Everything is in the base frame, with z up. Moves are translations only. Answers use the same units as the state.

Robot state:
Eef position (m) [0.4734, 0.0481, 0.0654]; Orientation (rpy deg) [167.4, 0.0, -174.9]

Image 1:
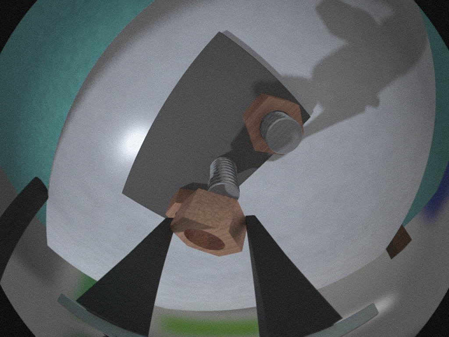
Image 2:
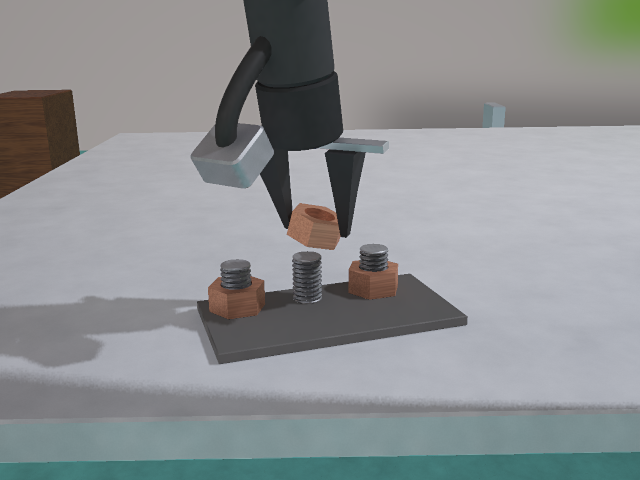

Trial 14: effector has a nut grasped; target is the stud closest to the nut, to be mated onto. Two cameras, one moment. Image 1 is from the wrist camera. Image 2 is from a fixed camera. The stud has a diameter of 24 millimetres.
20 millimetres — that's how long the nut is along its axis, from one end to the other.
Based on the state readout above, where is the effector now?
[0.4734, 0.0481, 0.0654]

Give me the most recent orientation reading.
[167.4, 0.0, -174.9]

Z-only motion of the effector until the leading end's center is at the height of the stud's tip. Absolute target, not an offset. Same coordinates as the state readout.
[0.4734, 0.0481, 0.0503]
